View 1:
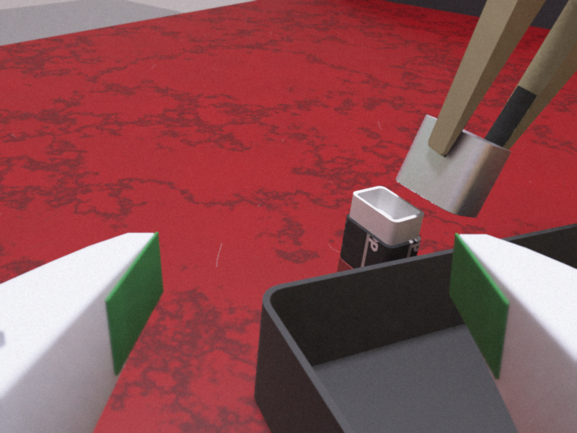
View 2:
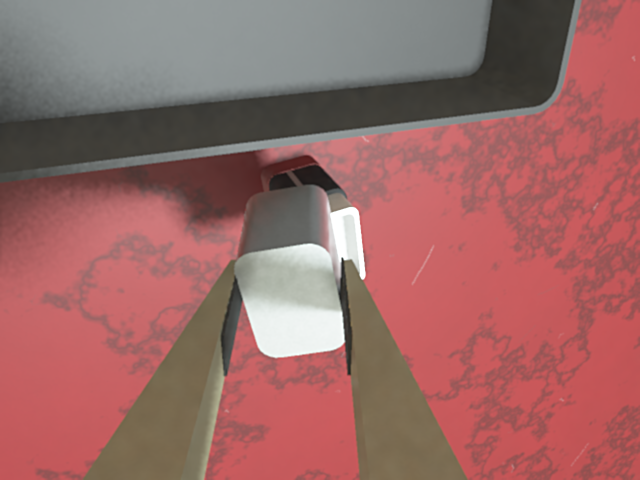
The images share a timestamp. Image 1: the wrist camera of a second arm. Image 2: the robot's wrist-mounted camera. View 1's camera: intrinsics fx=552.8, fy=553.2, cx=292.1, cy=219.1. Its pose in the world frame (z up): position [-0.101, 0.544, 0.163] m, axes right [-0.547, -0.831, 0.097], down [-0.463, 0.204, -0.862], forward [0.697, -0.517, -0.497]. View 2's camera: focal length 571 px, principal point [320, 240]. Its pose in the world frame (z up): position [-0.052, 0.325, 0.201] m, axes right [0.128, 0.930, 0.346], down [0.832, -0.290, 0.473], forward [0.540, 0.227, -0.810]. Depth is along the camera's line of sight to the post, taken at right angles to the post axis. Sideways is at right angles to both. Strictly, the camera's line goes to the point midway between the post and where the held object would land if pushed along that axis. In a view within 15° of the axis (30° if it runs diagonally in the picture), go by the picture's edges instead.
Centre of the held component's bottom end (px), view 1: [435, 198]
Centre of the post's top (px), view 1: [387, 203]
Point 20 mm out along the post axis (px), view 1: [396, 163]
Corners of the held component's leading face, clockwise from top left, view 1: [390, 178], [421, 184], [480, 219], [451, 214]
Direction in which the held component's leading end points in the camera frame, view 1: [-0.37, 0.88, 0.30]
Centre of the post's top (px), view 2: [334, 253]
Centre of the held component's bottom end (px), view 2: [295, 239]
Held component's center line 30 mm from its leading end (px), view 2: [292, 299]
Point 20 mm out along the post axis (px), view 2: [358, 284]
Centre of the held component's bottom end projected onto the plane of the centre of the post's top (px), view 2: [289, 229]
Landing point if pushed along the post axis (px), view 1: [431, 211]
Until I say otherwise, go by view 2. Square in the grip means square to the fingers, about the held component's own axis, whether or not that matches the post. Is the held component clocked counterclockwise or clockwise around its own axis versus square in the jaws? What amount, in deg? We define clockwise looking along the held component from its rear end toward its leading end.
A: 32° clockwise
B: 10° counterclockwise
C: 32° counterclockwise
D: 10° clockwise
B
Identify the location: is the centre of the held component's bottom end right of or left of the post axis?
Left
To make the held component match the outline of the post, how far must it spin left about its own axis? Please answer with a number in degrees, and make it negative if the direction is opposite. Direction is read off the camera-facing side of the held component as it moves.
-3
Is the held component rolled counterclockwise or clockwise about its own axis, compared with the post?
Counterclockwise
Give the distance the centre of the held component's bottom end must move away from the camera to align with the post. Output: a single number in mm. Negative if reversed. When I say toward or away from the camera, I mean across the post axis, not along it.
19
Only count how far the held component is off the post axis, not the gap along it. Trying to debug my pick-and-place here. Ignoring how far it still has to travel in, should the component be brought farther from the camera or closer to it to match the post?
Farther
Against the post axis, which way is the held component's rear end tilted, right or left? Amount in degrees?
Left, 18°
